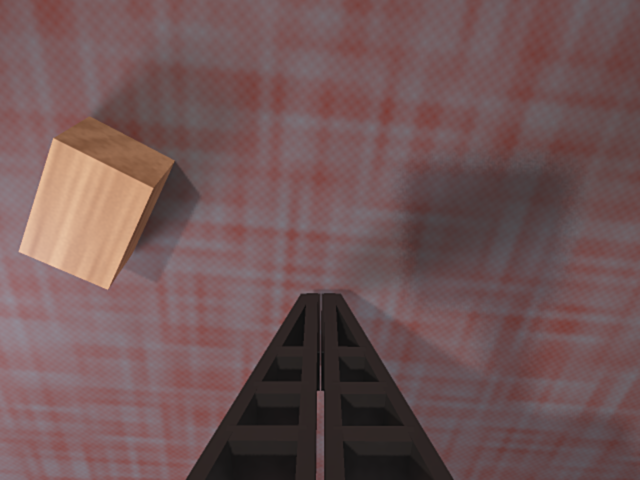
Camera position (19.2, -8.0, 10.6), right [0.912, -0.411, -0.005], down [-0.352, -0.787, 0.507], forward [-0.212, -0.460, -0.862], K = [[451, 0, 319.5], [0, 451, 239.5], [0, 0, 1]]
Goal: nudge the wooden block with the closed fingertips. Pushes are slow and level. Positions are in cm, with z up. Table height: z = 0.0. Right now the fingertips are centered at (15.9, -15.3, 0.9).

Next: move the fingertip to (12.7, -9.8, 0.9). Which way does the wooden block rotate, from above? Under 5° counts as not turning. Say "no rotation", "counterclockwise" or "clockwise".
counterclockwise
